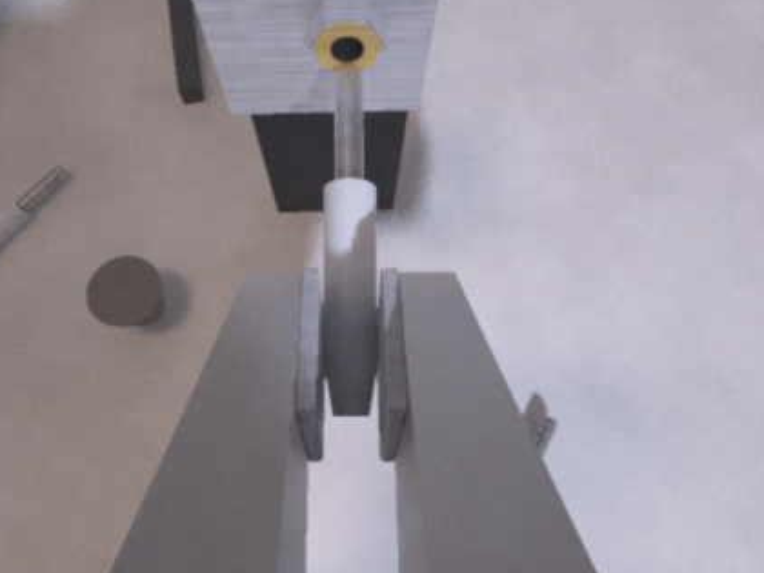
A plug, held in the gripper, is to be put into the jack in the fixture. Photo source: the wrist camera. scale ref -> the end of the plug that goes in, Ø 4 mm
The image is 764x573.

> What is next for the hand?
Tilt the plug's rear end 5.9 degrees closer to the camera, pivoting on its tip. Move the plug 3 mm closer to the camera. Then guide it straight in.

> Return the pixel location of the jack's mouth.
[347, 49]

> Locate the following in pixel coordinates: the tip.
[348, 73]

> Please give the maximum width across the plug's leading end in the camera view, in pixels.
19

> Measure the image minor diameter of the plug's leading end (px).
12

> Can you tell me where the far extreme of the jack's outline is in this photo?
[347, 62]

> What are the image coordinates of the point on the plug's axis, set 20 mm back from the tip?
[349, 203]

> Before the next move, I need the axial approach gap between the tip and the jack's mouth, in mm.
1

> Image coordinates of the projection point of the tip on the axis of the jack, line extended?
[347, 58]

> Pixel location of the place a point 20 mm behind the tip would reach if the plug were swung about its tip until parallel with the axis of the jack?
[352, 196]

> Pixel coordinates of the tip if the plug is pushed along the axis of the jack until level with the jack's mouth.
[348, 65]

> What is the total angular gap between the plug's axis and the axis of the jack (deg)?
6.0
